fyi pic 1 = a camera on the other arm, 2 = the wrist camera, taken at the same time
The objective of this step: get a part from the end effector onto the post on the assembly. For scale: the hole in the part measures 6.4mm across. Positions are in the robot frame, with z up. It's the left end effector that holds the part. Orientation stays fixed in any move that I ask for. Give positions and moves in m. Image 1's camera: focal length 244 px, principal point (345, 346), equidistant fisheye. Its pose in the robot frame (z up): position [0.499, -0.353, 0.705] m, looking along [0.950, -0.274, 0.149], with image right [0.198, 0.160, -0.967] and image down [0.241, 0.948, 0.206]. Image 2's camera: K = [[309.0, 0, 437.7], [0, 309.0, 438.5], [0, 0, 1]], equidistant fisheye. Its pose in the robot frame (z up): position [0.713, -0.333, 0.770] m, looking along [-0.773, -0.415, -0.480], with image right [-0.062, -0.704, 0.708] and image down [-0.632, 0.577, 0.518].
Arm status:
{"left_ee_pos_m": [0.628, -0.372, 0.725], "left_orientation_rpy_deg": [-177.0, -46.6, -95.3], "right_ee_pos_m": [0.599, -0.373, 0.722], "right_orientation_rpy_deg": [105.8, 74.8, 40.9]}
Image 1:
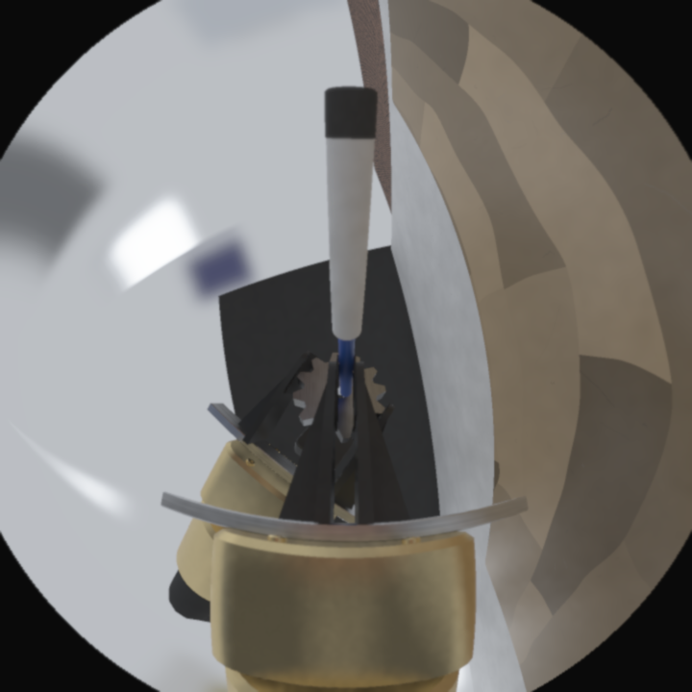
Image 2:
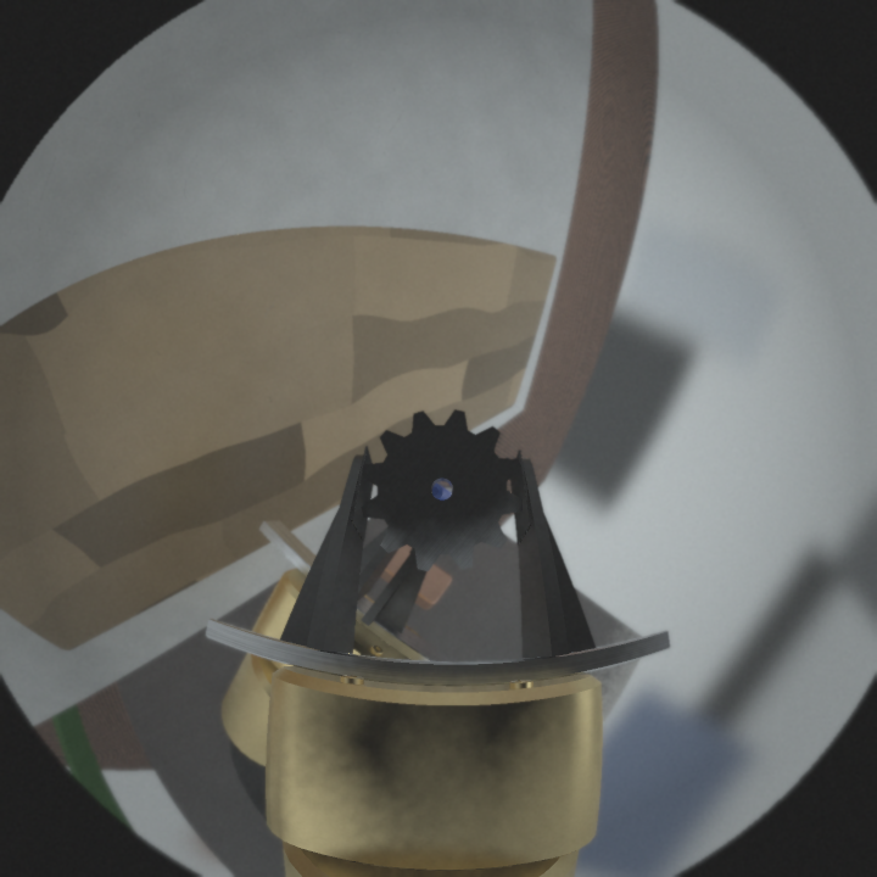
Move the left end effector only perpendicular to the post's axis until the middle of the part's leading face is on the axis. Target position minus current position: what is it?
[0.000, 0.002, -0.003]
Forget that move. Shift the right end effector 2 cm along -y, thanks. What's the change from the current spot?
[0.000, -0.020, 0.000]
